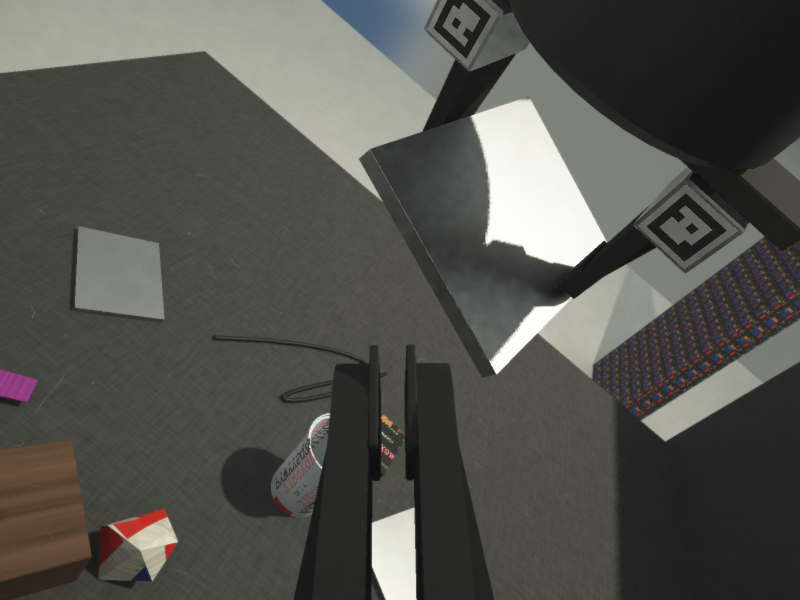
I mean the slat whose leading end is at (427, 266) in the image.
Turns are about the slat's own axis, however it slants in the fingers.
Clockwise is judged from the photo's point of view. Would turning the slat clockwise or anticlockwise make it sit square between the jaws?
Anticlockwise
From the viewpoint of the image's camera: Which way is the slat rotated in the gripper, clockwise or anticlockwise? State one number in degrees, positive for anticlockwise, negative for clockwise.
-18
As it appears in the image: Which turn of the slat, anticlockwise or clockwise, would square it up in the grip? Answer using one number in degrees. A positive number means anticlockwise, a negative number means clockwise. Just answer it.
18
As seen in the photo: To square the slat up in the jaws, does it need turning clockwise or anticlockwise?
Anticlockwise
